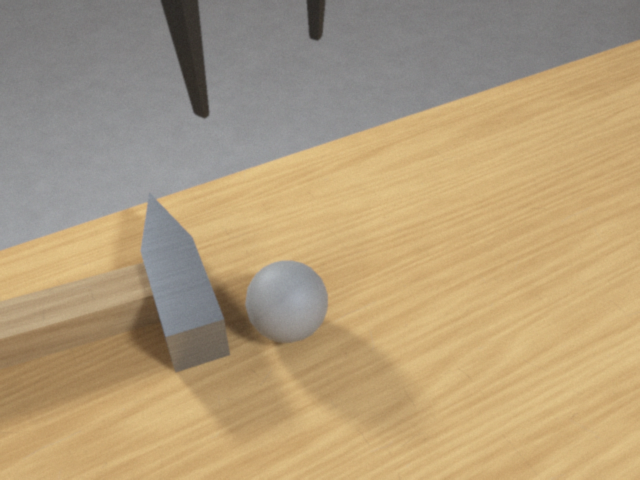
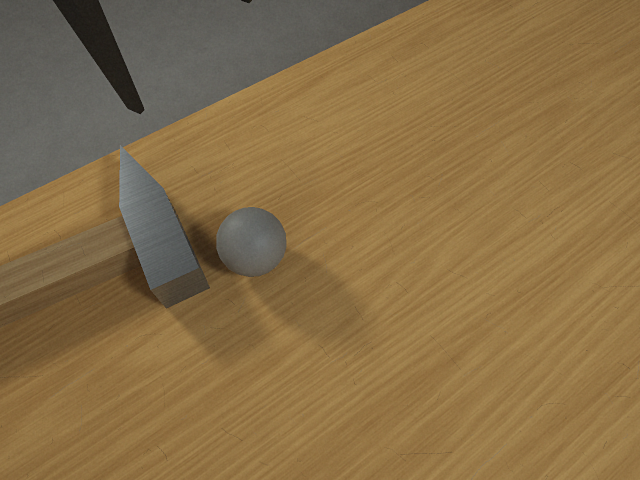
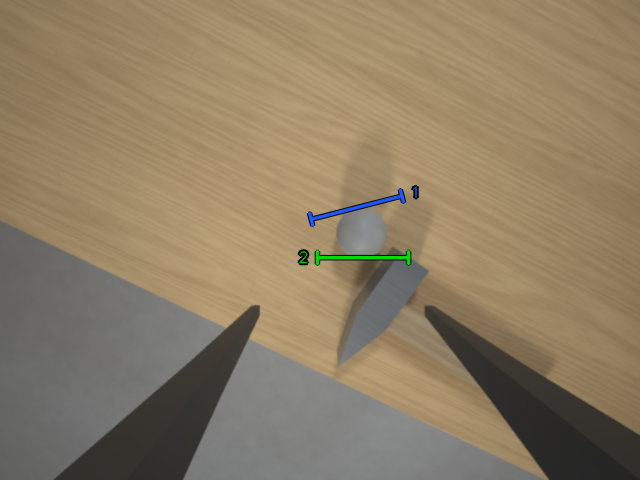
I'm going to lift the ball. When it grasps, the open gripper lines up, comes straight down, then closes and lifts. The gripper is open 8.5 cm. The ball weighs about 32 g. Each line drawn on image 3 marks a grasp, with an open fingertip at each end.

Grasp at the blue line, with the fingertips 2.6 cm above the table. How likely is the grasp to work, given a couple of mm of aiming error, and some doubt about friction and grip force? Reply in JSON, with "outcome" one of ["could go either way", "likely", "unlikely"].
{"outcome": "unlikely"}
